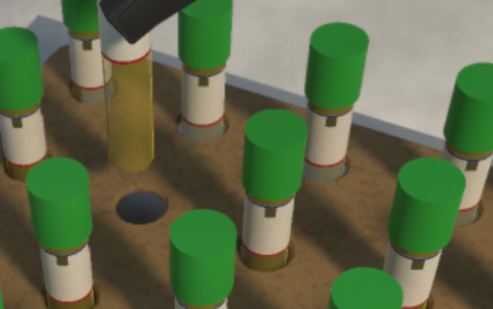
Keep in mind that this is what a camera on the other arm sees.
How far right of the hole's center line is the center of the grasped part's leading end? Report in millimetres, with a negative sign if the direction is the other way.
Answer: -2
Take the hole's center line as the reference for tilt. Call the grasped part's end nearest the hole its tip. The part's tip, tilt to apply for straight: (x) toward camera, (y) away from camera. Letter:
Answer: x
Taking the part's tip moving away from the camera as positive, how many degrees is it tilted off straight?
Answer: 2°
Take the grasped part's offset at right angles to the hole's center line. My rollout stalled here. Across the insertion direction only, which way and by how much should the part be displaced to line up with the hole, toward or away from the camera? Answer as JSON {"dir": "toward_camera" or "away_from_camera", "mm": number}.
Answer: {"dir": "toward_camera", "mm": 3}
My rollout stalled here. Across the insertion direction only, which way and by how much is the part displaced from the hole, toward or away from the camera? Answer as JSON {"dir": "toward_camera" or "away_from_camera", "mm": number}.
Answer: {"dir": "away_from_camera", "mm": 3}
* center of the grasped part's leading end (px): (131, 158)
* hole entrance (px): (140, 204)
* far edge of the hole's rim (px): (139, 186)
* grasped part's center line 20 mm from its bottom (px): (128, 94)
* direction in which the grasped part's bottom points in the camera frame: [0.09, 0.59, 0.80]
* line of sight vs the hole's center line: 45°
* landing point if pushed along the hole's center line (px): (133, 196)
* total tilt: 2°
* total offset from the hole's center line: 3 mm
